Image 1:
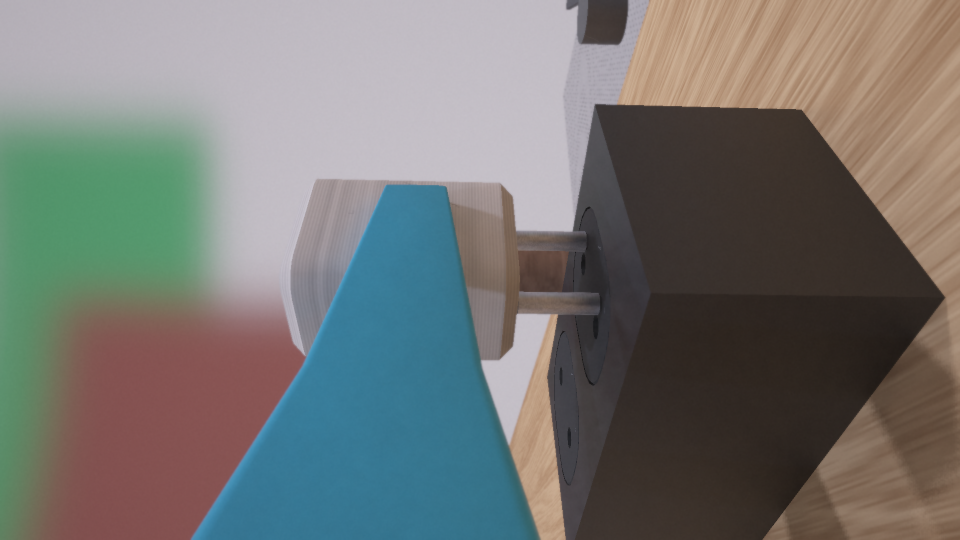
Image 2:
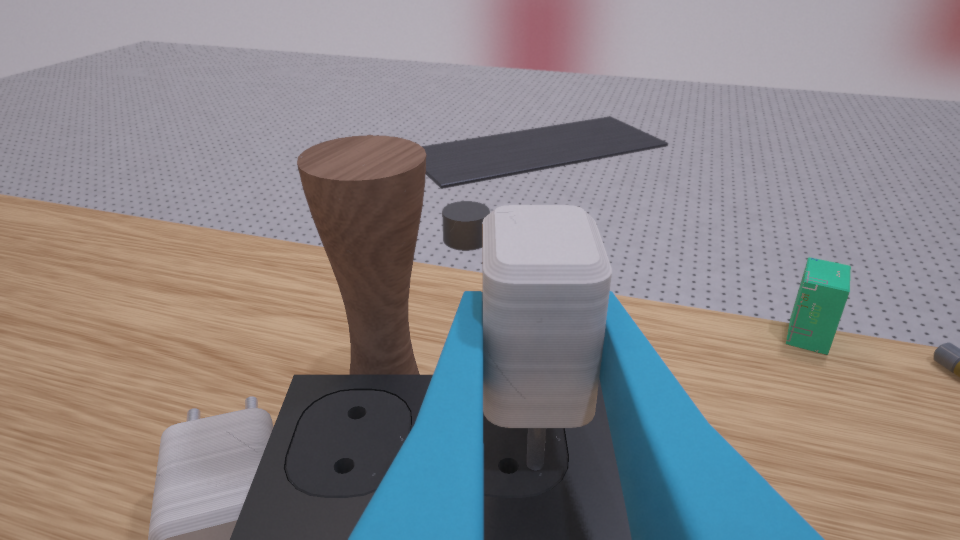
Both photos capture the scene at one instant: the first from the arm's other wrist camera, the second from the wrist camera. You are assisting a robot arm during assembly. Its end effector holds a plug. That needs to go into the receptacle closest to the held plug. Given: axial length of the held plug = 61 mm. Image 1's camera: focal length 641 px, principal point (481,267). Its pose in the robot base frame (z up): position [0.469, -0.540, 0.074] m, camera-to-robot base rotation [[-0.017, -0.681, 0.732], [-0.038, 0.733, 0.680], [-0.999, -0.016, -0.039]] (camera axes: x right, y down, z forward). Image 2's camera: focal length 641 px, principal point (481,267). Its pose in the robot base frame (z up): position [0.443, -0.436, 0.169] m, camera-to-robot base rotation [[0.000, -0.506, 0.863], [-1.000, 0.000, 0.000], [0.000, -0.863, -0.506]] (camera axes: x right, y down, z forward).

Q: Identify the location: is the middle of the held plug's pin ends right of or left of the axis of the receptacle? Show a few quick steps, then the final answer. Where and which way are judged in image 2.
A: Tip at (532,437), receptacle at (507,437)
Gap along the axis ≈ 0.1 mm
Pushed straight in, it lands at (532,437)
Its miss has a component of 25.2 px right
Scale that way ≈ 3.8 px/mm
Offset = 25.2 / 3.8 = 6.6 mm
Answer: right
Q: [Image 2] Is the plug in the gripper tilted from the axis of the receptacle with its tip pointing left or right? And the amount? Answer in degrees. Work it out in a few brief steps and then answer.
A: Tip at (532,437)
50 mm back along its center line: (541,274)
If it were straight, that would be at (541,274)
The difference has a component of 0.0 px left
At about 4.48 px/mm, that's 0.0 / 4.48 = 0.0 mm
Its back end leans asin(0.0 / 50) = 0° that way
Answer: 0°
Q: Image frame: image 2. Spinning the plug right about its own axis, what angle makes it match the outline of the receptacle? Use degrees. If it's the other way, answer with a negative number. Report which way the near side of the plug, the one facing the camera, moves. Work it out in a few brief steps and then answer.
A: Across its tip, its midline runs from (524,437) to (540,437)
Matched to the receptacle, that would run from (524,437) to (540,437)
So it's rolled about 0°
Answer: 0
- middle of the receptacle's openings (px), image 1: (589,293)
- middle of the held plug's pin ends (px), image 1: (593,271)
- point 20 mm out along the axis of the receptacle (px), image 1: (496,292)
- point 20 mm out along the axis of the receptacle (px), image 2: (508,379)
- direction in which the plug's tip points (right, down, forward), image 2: [0.00, 0.86, 0.51]
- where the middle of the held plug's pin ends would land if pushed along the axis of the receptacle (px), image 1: (594,271)
